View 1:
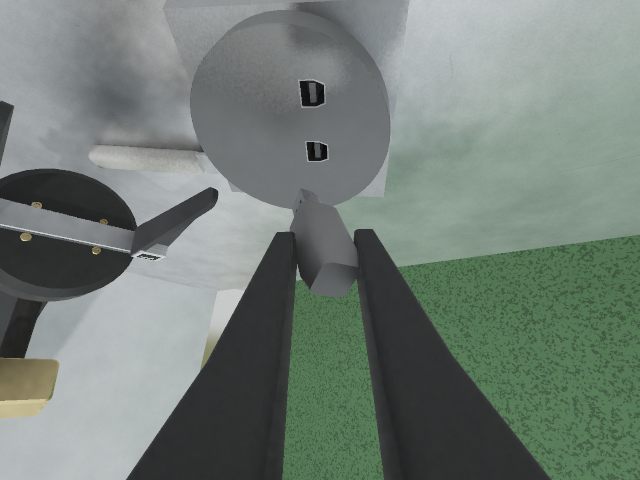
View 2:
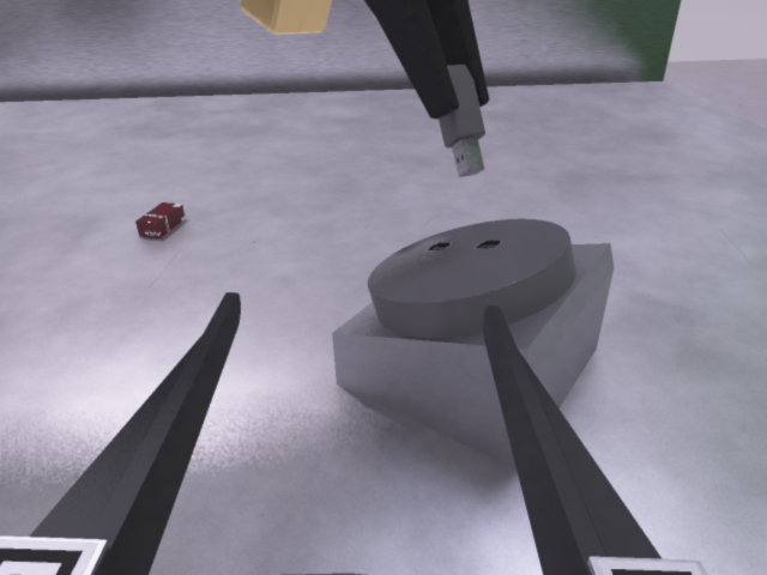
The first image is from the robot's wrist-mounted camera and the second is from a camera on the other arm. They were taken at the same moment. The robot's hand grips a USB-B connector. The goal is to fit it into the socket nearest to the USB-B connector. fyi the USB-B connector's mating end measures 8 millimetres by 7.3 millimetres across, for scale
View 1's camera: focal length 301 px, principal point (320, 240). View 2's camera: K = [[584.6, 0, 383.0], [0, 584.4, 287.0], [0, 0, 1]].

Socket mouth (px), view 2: (489, 244)
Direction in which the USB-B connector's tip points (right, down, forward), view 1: [-0.21, -0.59, 0.78]
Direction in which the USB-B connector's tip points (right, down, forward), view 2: [0.21, 0.98, -0.05]
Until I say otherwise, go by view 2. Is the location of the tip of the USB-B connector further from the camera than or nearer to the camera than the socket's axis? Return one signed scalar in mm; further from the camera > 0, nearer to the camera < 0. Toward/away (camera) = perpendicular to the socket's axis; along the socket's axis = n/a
-0.2
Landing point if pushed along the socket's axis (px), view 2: (489, 244)
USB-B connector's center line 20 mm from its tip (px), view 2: (460, 120)
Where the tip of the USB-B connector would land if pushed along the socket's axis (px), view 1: (316, 151)
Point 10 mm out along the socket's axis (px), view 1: (313, 167)
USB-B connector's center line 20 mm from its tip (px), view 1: (318, 235)
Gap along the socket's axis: 28.2 mm
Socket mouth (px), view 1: (317, 151)
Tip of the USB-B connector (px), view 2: (472, 172)
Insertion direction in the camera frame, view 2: [0.28, 0.90, 0.35]
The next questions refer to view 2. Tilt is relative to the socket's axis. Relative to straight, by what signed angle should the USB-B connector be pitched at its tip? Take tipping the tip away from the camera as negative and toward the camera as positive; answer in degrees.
-24°
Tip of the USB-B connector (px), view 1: (306, 201)
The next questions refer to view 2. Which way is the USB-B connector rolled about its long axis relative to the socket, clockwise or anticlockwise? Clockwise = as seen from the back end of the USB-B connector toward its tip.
Clockwise
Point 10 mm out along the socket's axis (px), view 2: (483, 219)
